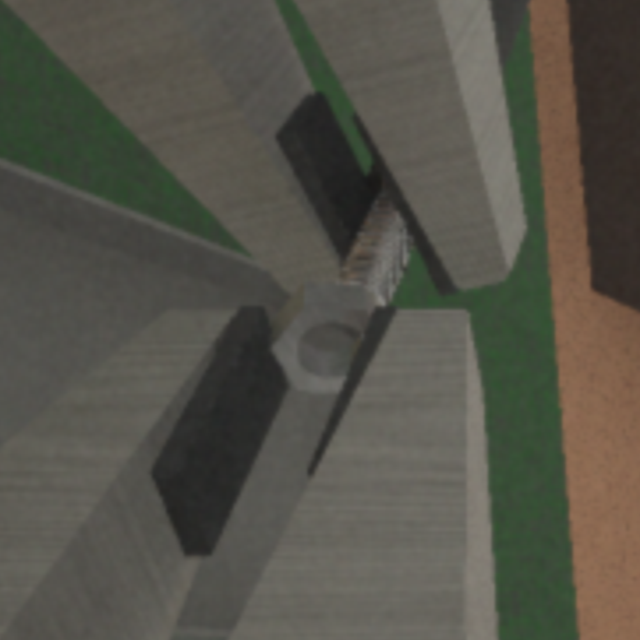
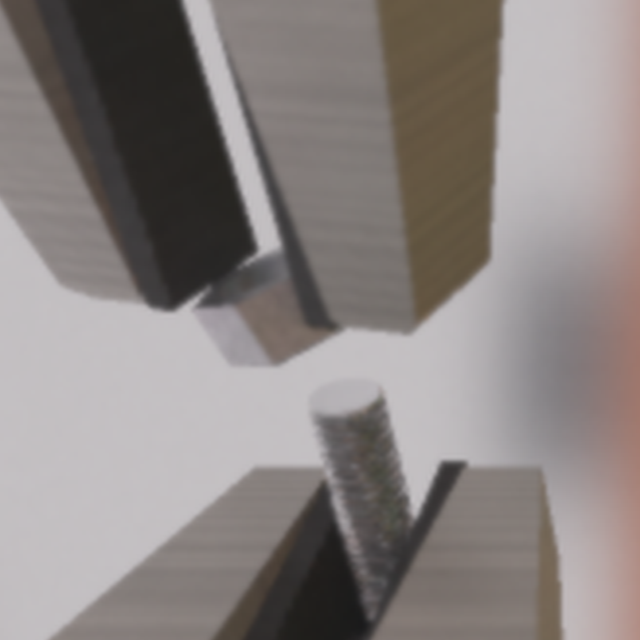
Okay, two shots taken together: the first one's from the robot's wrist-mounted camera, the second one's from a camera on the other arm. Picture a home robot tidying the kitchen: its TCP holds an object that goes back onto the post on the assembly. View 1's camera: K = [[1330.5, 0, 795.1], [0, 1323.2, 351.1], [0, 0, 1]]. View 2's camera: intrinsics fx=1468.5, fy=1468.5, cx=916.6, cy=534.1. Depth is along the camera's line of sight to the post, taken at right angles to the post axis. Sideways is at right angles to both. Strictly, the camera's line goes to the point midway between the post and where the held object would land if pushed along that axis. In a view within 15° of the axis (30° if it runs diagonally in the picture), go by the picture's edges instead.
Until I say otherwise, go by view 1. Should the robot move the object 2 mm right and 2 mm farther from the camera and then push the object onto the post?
Not yet. Swing the object's rear end 14° left and 13° farther from the camera, pivoting on its leading end. Then make that move, and guide it straight on.
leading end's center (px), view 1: [330, 323]
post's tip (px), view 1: [356, 305]
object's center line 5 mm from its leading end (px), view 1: [332, 350]
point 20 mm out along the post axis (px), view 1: [299, 432]
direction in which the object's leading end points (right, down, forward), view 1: [-0.31, -0.54, 0.78]
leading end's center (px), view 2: [302, 333]
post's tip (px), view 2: [344, 395]
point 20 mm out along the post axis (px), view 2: [280, 147]
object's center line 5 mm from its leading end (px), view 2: [264, 273]
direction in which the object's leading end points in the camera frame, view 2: [0.33, 0.78, 0.54]
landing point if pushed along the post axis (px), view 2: [324, 414]
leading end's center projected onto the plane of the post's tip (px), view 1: [349, 283]
